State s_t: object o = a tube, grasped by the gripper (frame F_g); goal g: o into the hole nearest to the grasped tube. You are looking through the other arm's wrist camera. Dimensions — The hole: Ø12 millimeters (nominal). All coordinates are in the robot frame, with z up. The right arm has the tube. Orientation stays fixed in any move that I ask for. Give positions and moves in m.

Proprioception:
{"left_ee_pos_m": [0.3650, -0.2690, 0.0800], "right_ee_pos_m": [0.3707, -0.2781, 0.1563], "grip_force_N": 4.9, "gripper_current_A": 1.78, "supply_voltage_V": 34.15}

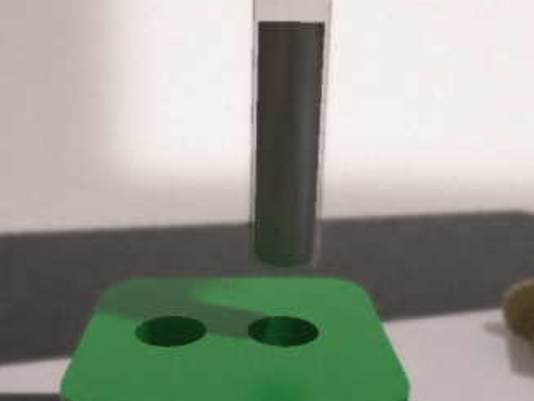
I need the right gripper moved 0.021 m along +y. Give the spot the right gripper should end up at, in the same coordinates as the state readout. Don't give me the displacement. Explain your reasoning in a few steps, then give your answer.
Now at [0.3707, -0.2781, 0.1563]
Move by [0.0000, 0.0210, 0.0000]
x: 0.3707 + 0.0000 = 0.3707
y: -0.2781 + 0.0210 = -0.2571
z: 0.1563 + 0.0000 = 0.1563
Answer: [0.3707, -0.2571, 0.1563]

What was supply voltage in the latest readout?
34.15 V
